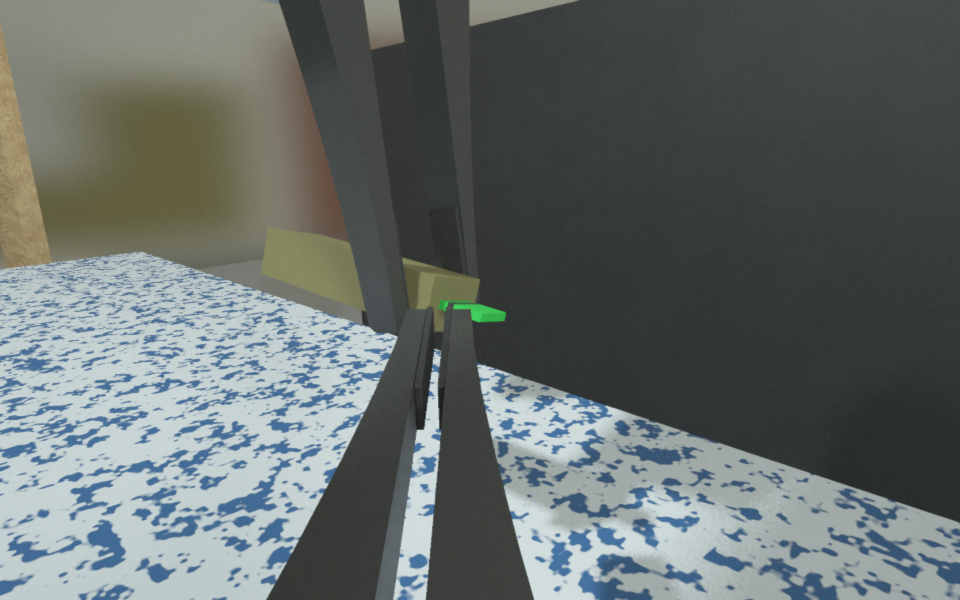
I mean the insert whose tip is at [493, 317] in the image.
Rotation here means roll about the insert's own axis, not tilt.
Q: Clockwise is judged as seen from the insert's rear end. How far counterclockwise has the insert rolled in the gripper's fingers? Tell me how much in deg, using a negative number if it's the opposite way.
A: 14
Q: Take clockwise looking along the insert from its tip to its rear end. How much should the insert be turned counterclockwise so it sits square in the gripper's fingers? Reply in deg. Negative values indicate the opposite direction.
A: 14
